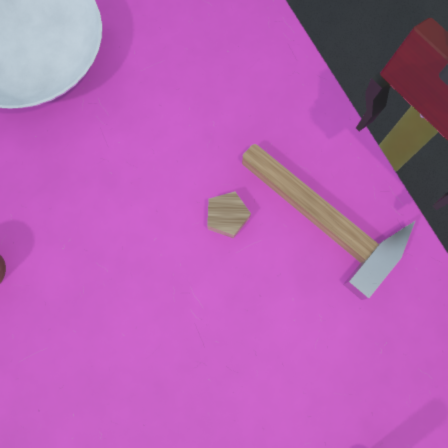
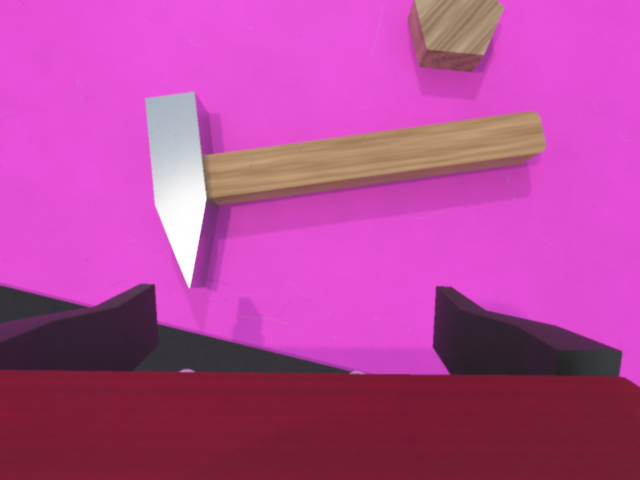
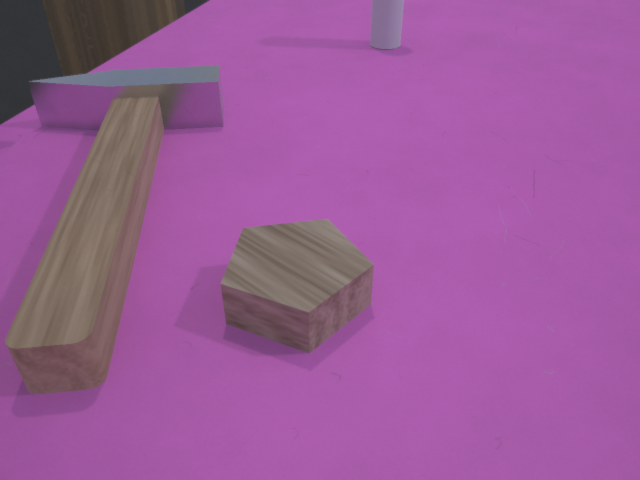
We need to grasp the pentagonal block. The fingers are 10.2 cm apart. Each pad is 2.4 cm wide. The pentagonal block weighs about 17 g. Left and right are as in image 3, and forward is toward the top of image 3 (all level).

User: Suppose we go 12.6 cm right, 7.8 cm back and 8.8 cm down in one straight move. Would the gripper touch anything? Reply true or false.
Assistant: true
